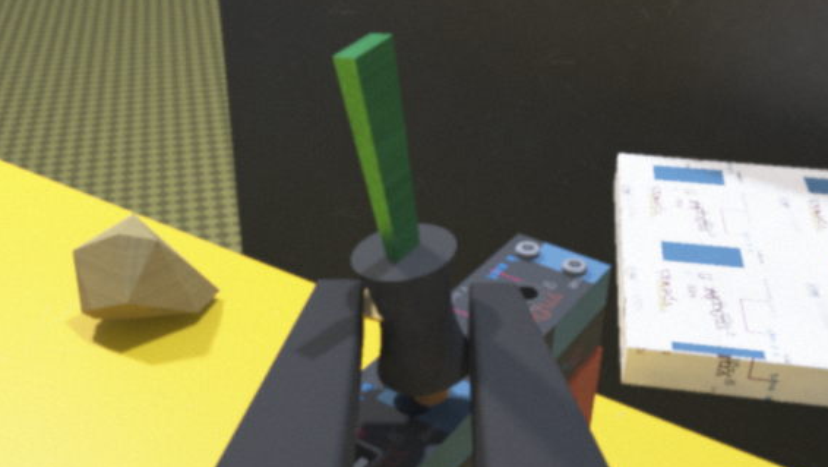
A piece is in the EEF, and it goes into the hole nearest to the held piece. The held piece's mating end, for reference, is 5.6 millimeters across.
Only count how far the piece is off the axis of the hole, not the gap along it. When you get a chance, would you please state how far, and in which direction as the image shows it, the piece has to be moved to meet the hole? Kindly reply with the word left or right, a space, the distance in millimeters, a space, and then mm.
left 3 mm

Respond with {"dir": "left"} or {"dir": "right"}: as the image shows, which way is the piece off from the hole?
{"dir": "right"}

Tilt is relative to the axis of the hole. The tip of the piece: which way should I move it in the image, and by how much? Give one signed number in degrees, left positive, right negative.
10°

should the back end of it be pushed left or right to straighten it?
right

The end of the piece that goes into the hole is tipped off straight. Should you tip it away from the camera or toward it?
away

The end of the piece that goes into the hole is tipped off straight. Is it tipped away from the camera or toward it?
toward

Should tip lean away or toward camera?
away

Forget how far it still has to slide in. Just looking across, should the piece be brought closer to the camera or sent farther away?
closer
